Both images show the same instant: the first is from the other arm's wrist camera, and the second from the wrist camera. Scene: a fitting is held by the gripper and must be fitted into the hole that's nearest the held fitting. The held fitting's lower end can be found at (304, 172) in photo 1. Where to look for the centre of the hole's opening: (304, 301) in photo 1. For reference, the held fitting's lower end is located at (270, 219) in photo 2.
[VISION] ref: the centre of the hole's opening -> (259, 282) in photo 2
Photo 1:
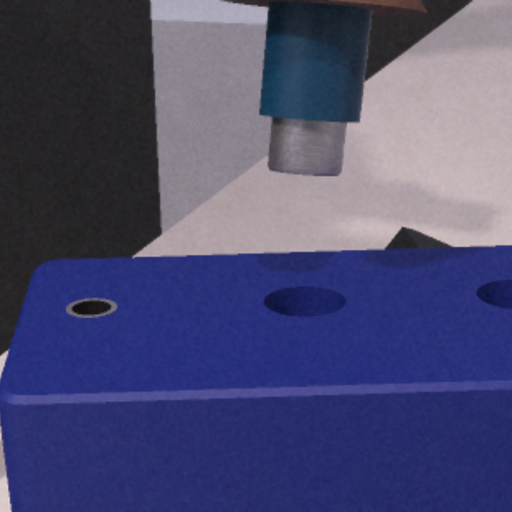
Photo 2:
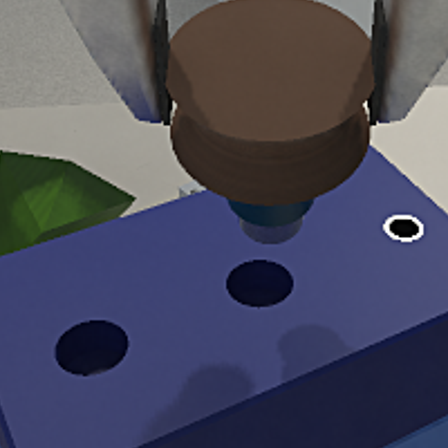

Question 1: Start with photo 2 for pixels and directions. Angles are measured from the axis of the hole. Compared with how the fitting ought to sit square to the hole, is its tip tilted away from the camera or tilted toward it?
Away from the camera

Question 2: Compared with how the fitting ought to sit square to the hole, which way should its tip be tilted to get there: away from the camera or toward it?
Toward it

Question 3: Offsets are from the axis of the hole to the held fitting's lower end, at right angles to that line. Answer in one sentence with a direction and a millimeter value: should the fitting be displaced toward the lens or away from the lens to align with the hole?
It should be displaced 4.2 mm away from the lens.

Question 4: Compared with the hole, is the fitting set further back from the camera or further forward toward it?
Further forward

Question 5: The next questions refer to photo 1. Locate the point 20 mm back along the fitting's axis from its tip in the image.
(317, 39)

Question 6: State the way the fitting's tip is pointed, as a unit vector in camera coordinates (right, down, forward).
[-0.07, 0.94, 0.33]

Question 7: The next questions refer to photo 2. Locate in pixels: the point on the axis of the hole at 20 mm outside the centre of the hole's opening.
(258, 205)

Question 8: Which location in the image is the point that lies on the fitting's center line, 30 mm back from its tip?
(270, 104)

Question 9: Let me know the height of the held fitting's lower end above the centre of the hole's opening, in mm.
20.1 mm

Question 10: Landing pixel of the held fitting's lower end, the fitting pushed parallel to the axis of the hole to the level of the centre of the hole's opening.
(270, 298)

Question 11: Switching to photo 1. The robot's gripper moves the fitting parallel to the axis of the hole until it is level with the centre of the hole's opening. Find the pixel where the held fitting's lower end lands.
(302, 290)

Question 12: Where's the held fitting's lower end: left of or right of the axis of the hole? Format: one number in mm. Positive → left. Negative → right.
0.4

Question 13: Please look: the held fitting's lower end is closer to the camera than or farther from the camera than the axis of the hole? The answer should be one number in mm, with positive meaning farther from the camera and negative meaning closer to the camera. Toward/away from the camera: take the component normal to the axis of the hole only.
4.7

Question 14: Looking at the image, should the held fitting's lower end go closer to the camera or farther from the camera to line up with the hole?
Closer
